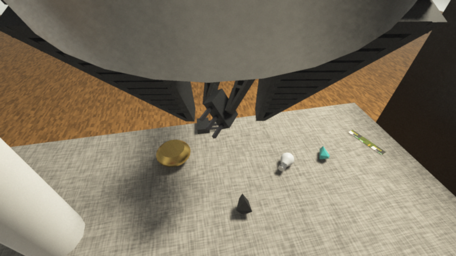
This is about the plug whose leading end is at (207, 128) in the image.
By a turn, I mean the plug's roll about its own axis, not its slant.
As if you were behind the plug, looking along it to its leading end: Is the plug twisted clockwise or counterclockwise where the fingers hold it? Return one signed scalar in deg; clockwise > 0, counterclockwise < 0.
30

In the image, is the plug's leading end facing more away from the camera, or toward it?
toward
